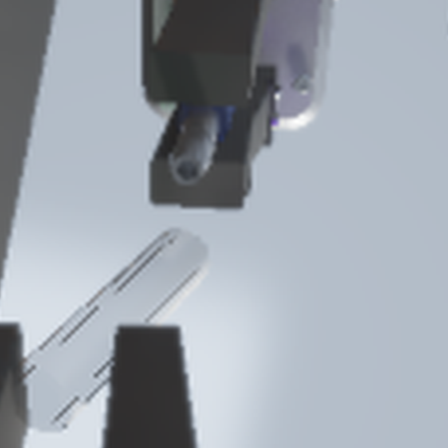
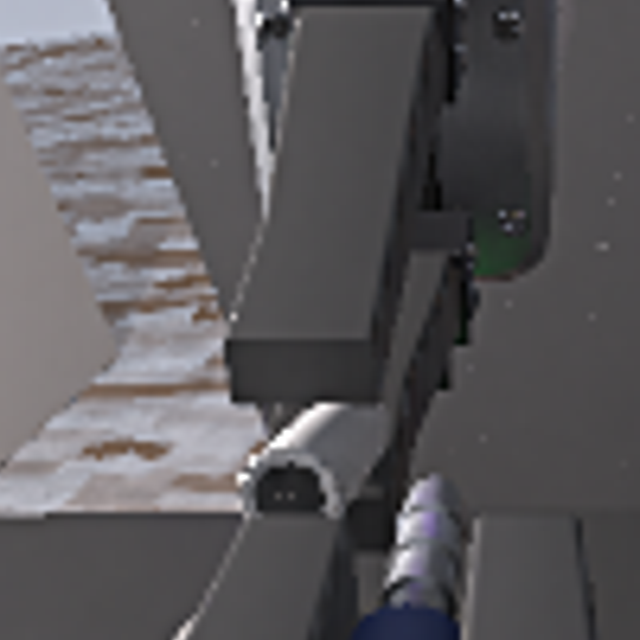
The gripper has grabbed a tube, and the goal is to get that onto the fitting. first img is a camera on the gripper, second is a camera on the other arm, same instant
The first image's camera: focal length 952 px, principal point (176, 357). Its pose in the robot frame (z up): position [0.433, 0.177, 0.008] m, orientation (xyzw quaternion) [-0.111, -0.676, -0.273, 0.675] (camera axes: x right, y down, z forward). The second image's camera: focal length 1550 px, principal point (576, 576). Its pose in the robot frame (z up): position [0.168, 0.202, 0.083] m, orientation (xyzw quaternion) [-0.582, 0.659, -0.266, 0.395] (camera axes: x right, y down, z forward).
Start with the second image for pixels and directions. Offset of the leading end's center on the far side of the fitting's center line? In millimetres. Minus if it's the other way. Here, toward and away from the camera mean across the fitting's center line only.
4.4
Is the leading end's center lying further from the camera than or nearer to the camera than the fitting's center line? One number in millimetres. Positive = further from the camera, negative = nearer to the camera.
4.4
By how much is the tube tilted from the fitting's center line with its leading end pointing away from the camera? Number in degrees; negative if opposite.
-16
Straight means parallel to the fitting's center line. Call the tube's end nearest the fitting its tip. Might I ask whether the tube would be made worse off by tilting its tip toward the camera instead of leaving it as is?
Yes
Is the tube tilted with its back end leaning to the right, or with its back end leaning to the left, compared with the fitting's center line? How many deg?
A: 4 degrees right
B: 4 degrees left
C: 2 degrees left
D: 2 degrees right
A
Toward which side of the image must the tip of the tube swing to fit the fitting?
Right
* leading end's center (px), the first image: (182, 256)
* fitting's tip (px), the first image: (187, 170)
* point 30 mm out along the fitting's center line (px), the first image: (162, 249)
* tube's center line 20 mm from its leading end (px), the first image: (128, 310)
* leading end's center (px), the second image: (289, 497)
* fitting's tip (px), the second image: (436, 501)
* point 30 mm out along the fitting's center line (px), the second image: (457, 373)
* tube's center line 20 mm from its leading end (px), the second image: (321, 461)
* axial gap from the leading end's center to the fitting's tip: 1.5 mm
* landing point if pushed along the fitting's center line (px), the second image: (287, 504)
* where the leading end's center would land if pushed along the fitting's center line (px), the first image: (183, 252)
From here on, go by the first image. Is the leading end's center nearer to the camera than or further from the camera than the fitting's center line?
further
